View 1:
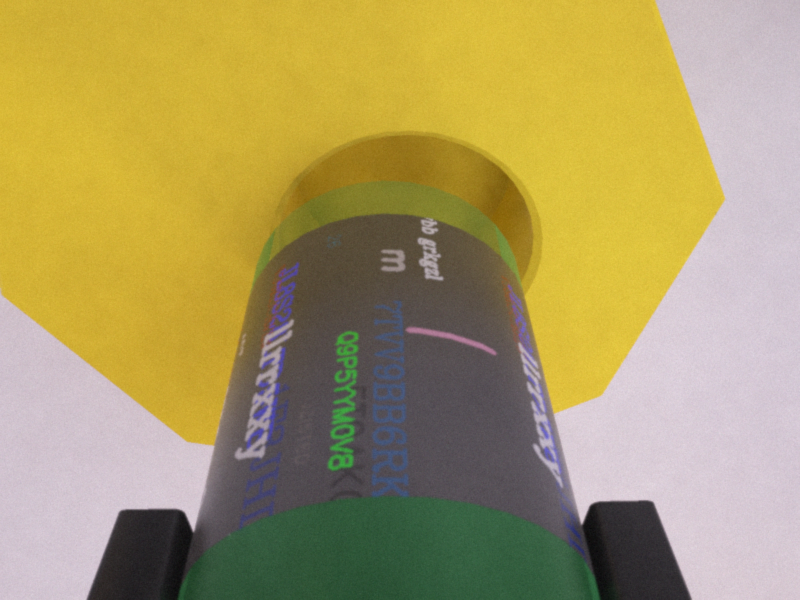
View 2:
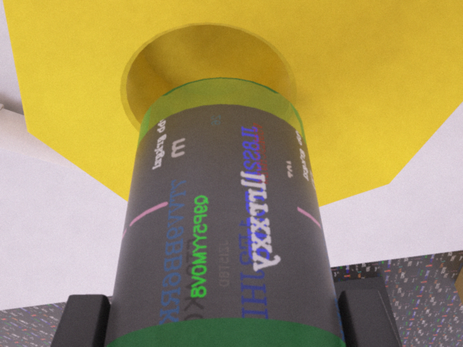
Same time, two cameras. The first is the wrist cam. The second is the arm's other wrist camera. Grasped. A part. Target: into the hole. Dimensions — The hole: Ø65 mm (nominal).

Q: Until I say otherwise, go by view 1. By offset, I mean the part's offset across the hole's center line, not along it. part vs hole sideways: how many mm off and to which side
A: 4.7 mm, left
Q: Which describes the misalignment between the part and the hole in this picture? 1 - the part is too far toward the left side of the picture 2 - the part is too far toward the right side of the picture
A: 1
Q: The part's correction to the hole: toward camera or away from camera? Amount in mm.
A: Away from camera, 2.9 mm.
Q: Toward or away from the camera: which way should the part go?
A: Away from the camera
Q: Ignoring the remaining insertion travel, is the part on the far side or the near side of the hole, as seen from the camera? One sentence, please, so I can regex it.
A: It is on the near side.
